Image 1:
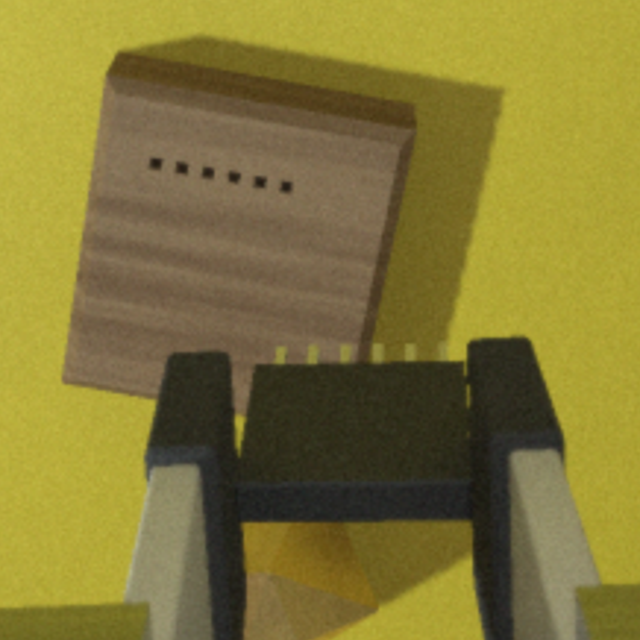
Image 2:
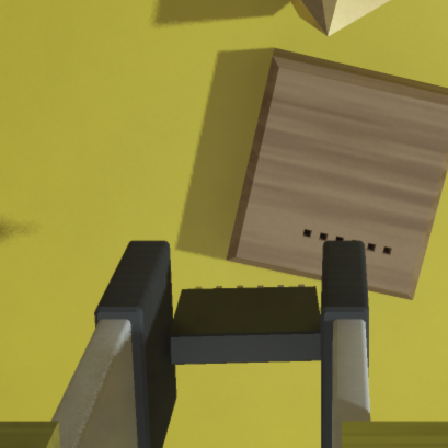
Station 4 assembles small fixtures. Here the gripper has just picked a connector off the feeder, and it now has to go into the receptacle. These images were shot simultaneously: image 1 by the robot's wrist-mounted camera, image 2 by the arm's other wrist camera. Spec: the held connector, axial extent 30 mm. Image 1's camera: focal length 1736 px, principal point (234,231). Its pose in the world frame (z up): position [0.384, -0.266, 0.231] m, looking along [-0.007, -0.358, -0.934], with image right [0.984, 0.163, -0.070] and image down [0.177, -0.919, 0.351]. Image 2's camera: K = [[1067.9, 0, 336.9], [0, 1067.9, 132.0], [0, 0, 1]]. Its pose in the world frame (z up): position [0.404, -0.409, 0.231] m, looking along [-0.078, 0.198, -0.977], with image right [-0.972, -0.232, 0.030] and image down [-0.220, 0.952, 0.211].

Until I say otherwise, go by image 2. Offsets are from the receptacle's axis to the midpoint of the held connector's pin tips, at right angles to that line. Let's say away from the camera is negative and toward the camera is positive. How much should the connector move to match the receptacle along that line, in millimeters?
-6 mm
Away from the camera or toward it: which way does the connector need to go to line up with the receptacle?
away
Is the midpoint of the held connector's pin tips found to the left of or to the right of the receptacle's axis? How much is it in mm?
18 mm left
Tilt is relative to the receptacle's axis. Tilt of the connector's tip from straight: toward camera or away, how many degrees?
Away, 4°
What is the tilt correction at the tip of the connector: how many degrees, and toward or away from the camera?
4° toward the camera
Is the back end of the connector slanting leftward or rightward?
It slants rightward.
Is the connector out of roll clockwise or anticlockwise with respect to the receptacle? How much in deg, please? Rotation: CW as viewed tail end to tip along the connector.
13° anticlockwise
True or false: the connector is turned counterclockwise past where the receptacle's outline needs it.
True
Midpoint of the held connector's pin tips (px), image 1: (362,348)
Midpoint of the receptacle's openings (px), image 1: (221,175)
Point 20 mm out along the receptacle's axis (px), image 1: (208,228)
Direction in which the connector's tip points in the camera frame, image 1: [0.10, -0.42, 0.90]
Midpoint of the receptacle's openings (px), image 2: (347,242)
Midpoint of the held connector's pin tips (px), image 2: (250,288)
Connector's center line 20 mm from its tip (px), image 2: (247,325)
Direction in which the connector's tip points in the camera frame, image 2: [-0.06, -0.14, 0.99]
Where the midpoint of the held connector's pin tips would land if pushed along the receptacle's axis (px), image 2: (260,215)
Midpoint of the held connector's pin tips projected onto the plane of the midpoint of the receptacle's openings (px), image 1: (362,212)
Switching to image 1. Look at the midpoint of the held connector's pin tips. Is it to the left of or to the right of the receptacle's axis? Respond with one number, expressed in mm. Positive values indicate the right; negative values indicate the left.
19
